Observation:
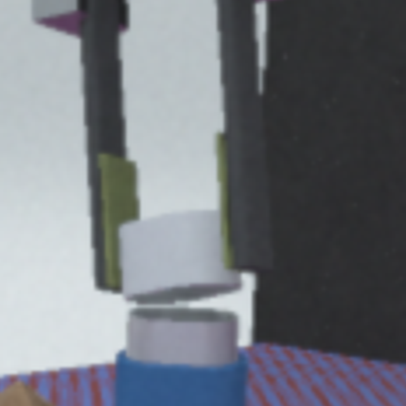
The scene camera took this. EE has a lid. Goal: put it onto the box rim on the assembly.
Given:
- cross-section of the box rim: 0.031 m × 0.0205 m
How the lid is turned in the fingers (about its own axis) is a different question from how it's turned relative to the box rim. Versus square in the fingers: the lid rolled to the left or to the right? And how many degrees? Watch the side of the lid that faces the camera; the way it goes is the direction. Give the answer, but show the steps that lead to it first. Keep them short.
Across its leading end, its midline runs from [149, 292] to [215, 297]
Square in the fingers, that would run from [158, 290] to [206, 298]
So it's rolled about 15° to the left
=> left, 15°

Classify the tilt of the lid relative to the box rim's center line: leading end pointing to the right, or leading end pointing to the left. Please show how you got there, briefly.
Leading end at [183, 294]
20 mm back along its center line: [178, 222]
If it were straight, that would be at [185, 222]
The difference has a component of 7.1 px to the left
At about 3.66 px/mm, that's 7.1 / 3.66 = 1.9 mm
Its rear end leans asin(1.9 / 20) = 5° that way, so its leading end points to the right
=> right

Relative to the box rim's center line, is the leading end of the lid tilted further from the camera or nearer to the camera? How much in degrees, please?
nearer, 19°

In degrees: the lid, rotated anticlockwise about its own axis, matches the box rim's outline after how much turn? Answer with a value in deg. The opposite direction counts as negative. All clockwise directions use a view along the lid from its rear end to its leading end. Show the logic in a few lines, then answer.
Across its leading end, its midline runs from [149, 292] to [215, 297]
Matched to the box rim, that would run from [177, 288] to [188, 300]
So it's rolled about 40° clockwise
=> 40

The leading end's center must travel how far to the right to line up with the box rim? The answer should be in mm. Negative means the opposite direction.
0.3

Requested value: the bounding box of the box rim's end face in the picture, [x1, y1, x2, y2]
[127, 305, 239, 322]

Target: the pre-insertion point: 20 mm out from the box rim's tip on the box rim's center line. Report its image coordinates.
[186, 242]

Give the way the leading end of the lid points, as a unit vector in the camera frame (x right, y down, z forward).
[0.07, 0.99, -0.12]

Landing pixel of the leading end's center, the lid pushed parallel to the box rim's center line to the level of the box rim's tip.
[182, 316]
